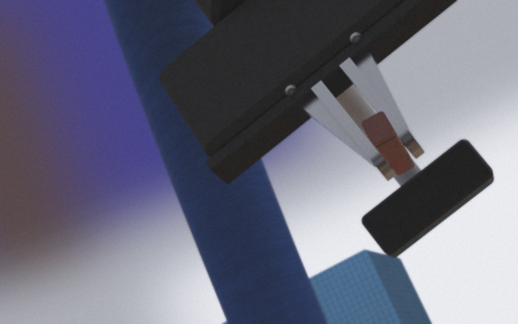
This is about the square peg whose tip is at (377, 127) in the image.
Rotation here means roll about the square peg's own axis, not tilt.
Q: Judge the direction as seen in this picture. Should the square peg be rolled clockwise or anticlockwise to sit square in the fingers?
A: anticlockwise
